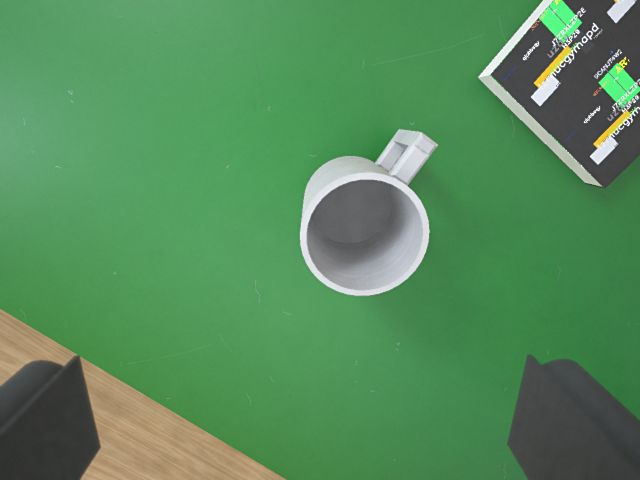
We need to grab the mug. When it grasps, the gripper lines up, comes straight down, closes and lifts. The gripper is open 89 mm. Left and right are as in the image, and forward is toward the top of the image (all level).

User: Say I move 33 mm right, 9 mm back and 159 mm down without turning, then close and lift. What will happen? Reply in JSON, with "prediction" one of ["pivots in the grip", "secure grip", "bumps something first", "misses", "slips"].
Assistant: {"prediction": "secure grip"}

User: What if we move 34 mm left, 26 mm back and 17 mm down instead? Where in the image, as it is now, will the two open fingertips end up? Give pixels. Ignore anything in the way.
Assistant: (21, 434) and (346, 432)

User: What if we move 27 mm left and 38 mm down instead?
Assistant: (74, 310) and (364, 311)

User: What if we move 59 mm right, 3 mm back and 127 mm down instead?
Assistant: (337, 233) and (499, 234)

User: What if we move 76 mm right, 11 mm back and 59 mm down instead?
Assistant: (392, 307) and (626, 308)

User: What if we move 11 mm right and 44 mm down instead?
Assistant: (205, 301) and (479, 301)
